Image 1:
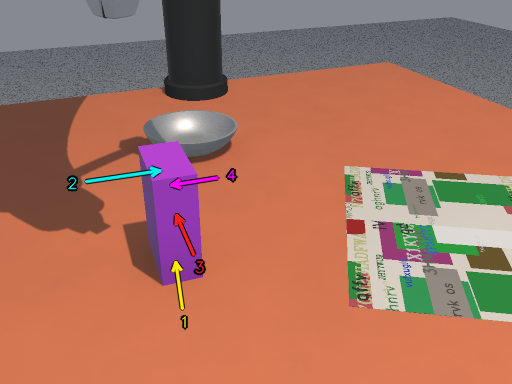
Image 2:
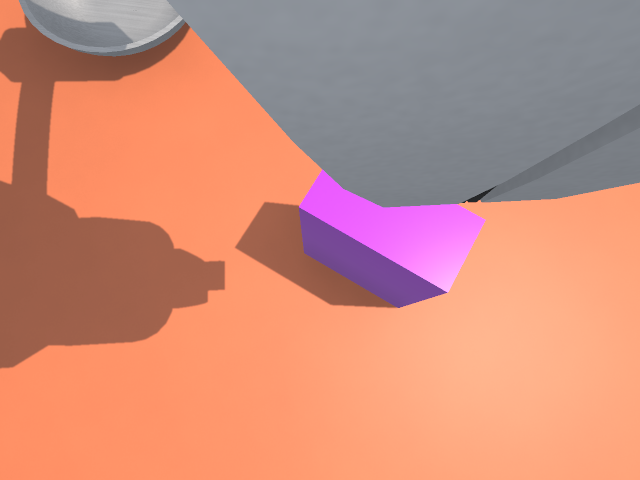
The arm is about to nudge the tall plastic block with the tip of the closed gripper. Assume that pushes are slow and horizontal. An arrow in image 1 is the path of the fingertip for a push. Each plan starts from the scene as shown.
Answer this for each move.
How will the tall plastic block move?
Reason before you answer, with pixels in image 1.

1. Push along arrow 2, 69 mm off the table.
Center of mass: [170, 211]
Path: [86, 181] to [159, 170]
The push is 69 mm up, and the edge of the base is 15 mm past the center of mass.
Tipping takes table friction over about 0.2, and most tables have more.
Answer: It starts to tip over.

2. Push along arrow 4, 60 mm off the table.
Center of mass: [170, 211]
Path: [217, 177] to [171, 185]
The push is 60 mm up, and the edge of the base is 14 mm past the center of mass.
Tipping takes table friction over about 0.2, and most tables have more.
Answer: It starts to tip over.
